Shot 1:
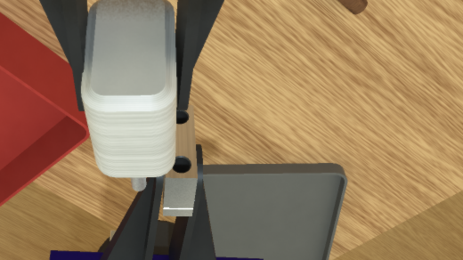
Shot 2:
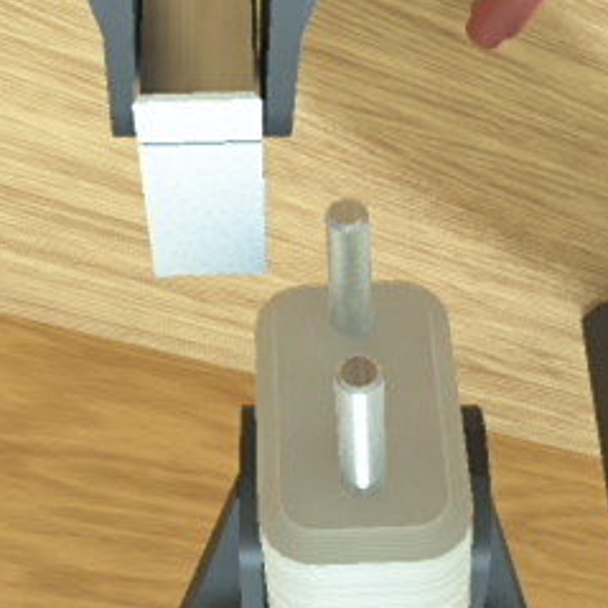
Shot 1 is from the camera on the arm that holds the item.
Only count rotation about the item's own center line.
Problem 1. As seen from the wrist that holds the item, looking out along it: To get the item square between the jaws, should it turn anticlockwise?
Yes
